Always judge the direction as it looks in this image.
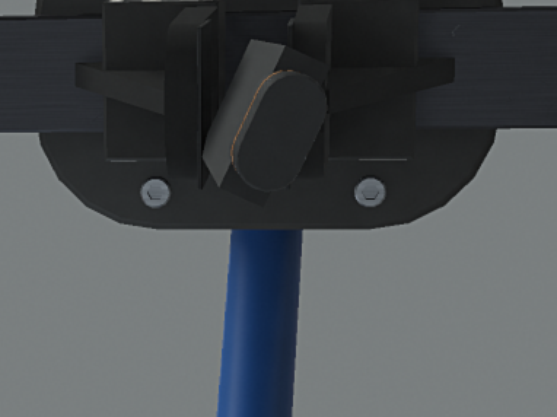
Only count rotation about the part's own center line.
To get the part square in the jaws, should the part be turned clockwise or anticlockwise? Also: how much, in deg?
25 degrees anticlockwise
